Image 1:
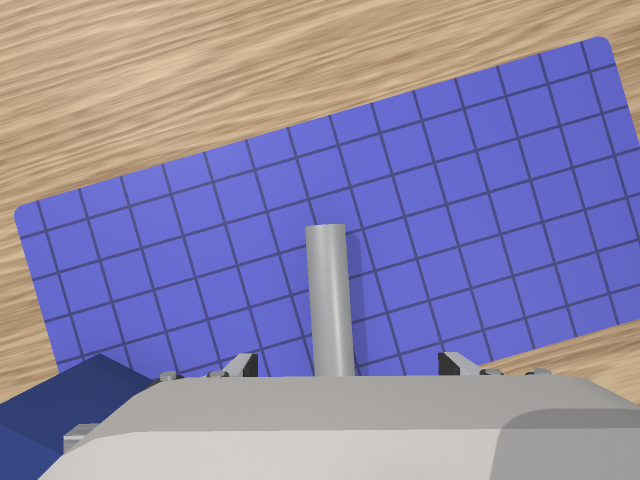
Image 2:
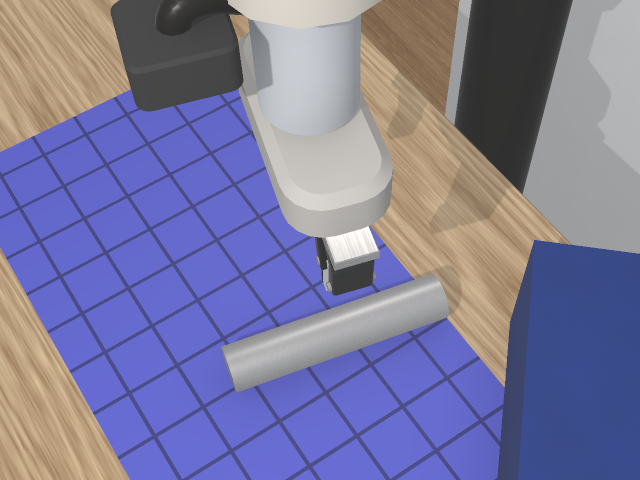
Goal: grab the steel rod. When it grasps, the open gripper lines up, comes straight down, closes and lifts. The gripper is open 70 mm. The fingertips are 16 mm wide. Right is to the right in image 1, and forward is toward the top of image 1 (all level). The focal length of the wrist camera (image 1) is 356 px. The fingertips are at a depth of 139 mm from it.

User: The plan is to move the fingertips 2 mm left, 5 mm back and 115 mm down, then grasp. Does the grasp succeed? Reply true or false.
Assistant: false

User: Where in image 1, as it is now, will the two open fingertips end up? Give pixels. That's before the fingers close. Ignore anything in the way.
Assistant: (284, 319) and (382, 318)

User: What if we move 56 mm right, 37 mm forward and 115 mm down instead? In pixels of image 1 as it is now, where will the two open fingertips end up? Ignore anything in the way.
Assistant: (365, 260) and (463, 259)

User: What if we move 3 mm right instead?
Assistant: (265, 373) and (445, 372)

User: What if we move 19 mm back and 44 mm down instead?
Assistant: (273, 377) and (409, 376)

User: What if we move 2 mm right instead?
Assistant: (263, 373) and (442, 372)

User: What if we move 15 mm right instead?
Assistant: (296, 373) and (476, 372)

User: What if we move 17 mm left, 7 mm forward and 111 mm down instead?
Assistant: (262, 304) and (362, 303)

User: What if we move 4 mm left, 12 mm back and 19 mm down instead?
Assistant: (256, 383) and (413, 382)
